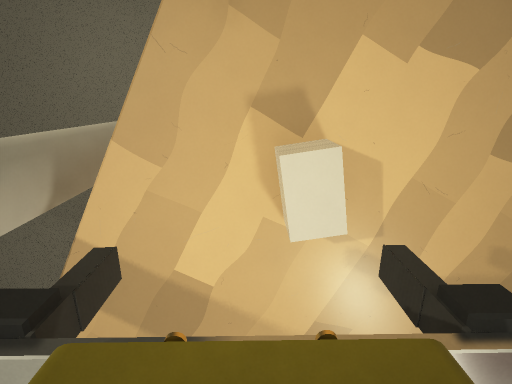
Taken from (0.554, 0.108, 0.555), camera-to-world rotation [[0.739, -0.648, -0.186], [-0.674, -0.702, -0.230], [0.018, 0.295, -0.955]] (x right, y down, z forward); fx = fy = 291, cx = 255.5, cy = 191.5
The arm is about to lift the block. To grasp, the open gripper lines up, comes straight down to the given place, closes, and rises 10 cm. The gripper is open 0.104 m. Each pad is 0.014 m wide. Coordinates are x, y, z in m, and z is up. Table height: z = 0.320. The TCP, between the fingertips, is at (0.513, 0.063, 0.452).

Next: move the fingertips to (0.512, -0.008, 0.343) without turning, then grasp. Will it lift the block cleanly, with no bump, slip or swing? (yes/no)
no

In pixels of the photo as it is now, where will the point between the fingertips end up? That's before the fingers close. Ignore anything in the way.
(309, 248)

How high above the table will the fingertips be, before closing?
0.023 m

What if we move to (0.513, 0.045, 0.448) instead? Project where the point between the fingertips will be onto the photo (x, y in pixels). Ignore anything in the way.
(278, 282)

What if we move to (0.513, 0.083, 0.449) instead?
(216, 224)
